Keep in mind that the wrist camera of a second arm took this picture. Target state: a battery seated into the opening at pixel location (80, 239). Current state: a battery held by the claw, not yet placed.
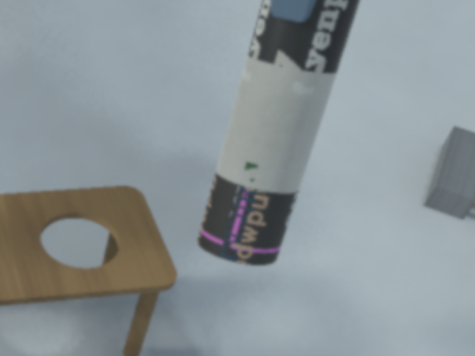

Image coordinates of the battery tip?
(236, 251)
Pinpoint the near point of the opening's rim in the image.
(70, 265)
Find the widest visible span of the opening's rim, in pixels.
80 px
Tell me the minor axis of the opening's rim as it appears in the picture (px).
54 px
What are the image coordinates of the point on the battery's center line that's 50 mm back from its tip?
(295, 50)
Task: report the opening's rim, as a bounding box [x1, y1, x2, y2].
[40, 212, 119, 267]
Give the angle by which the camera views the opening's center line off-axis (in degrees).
48°
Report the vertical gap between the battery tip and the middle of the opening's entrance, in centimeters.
0.66 cm
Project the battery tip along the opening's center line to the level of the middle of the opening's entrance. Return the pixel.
(229, 269)
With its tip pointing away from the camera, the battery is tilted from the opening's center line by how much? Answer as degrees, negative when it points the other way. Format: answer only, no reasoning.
-23
